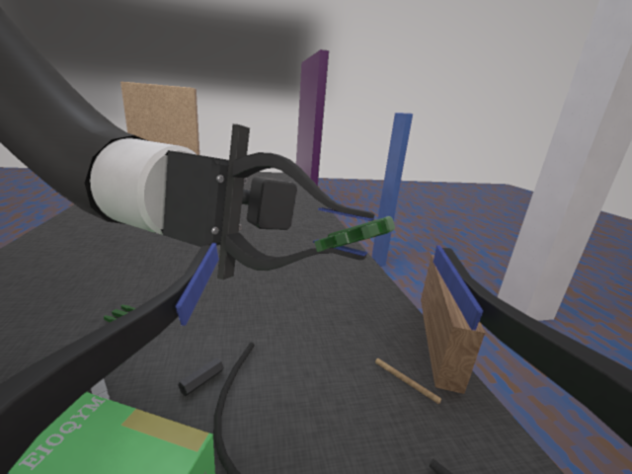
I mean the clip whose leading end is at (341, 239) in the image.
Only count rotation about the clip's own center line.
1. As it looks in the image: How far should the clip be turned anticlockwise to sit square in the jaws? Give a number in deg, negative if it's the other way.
-28
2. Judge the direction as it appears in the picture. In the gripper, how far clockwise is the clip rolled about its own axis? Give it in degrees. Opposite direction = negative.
-28
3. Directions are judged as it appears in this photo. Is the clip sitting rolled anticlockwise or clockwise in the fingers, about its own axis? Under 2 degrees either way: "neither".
anticlockwise
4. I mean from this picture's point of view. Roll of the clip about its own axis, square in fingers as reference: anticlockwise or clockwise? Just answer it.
anticlockwise
